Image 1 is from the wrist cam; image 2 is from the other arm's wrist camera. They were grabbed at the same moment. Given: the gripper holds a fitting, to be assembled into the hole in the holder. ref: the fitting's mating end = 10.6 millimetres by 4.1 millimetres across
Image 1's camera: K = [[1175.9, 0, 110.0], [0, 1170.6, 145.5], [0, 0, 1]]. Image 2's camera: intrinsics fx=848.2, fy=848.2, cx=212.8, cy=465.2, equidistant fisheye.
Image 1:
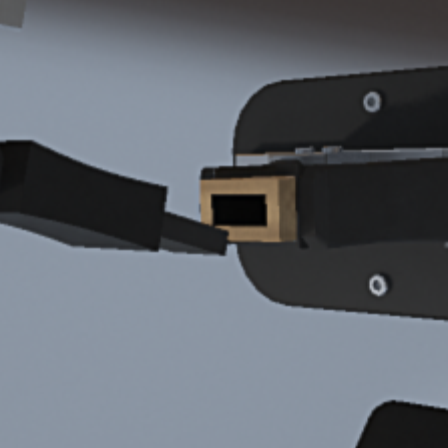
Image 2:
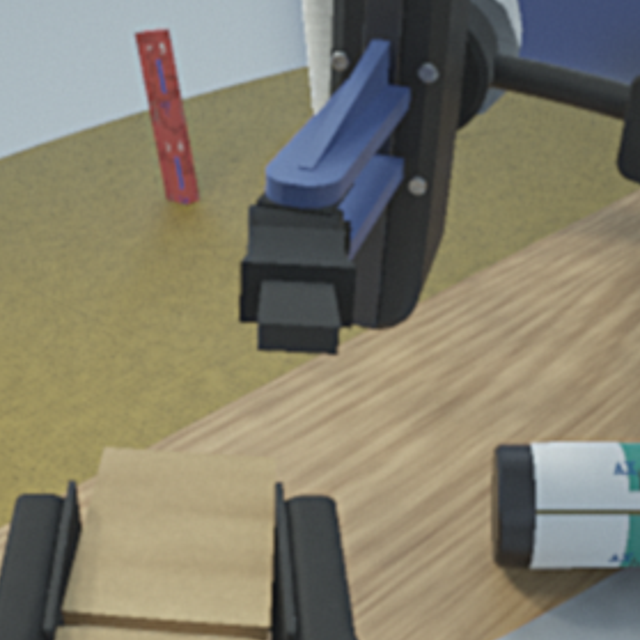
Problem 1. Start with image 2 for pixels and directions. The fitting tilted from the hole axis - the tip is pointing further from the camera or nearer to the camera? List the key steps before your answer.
Tip at (298, 339)
50 mm back along its center line: (295, 252)
If it were straight, that would be at (297, 187)
The difference has a component of 61.4 px further from the camera
At about 4.95 px/mm, that's 61.4 / 4.95 = 12.4 mm
Its rear end leans asin(12.4 / 50) = 14° that way, so its tip points nearer to the camera
Answer: nearer
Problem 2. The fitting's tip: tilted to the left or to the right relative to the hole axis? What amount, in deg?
1° left
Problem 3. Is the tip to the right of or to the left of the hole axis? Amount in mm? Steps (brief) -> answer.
Tip at (298, 339), hole at (190, 492)
Gap along the axis ≈ 25.4 mm
Pushed straight in, it lands at (297, 471)
Its miss has a component of 106.0 px to the right
Scale that way ≈ 9.38 px/mm
Offset = 106.0 / 9.38 = 11.3 mm
Answer: 11.3 mm right
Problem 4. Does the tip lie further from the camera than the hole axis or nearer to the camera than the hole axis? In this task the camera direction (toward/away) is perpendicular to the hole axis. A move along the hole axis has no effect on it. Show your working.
Image 2: tip at (298, 339), hole at (190, 492)
Image 1: tip at (202, 242), hole at (238, 210)
Let g be the gap along the axis, d the offset away from image 2's camera, and s the offset to the right in image 2
s ≈ 11.3 mm
In image 2 it looks 21.3 mm out along the axis: 0.69 g - 0.72 d + 0.06 s = 21.3
In image 1 it looks 4.8 mm across the axis (down is positive): -1.0 d + 0.05 s = 4.8
Solving: g = 25.5 mm, d = -4.2 mm
Answer: nearer
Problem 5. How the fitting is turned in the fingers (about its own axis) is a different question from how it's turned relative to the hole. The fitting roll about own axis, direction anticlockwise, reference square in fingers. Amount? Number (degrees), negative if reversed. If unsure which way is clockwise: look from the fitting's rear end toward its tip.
1
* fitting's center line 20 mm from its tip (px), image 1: (122, 218)
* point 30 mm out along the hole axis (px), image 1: (130, 219)
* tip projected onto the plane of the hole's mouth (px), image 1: (290, 232)
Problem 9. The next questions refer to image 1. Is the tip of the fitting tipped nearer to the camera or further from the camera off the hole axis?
further
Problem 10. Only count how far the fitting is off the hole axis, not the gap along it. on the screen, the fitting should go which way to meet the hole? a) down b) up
b
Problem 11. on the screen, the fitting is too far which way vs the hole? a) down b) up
a
